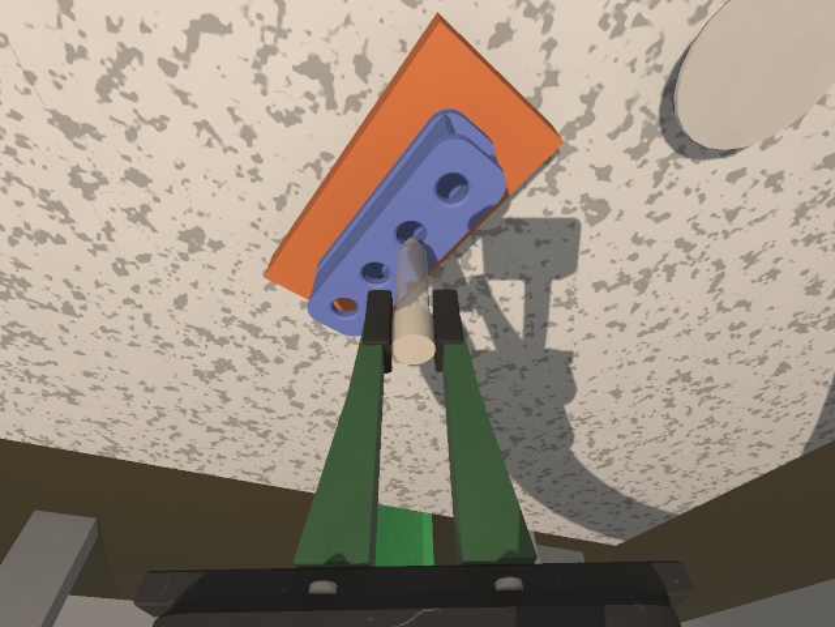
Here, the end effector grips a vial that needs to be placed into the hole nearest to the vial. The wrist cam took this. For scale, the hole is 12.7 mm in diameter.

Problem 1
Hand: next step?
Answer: It's lined up and straight, so slide it straight in.

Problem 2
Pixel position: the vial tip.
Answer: (411, 240)

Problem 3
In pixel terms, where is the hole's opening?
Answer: (411, 236)

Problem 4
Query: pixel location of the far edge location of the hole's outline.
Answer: (411, 248)

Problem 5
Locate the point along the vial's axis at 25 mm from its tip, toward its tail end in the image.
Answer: (412, 277)

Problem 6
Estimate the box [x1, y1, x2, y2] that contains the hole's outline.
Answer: [396, 223, 426, 248]

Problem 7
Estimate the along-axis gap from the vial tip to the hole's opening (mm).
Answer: 2.9

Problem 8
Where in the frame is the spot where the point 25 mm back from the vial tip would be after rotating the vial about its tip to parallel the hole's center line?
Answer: (412, 277)

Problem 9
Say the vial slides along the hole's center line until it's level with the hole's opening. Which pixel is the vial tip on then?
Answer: (411, 236)

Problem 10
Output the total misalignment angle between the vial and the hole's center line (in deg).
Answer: 0
